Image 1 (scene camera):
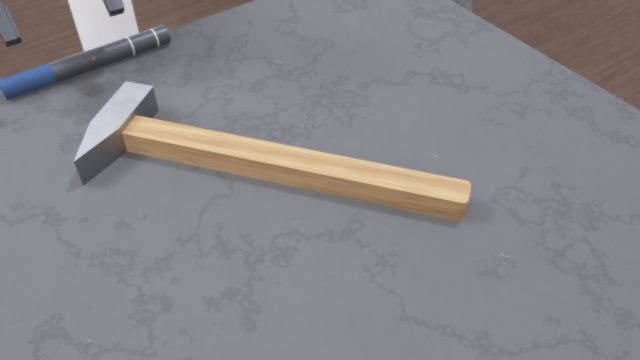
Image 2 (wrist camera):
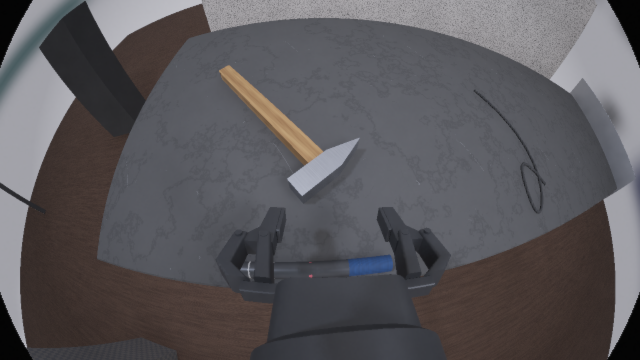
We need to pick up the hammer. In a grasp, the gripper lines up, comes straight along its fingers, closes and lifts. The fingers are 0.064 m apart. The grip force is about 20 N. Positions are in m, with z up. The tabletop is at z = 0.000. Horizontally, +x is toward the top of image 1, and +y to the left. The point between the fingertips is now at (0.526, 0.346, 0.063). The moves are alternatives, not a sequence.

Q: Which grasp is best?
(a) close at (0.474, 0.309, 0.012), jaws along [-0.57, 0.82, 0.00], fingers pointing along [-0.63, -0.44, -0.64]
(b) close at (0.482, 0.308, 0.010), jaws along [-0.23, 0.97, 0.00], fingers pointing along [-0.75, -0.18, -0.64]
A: (b)
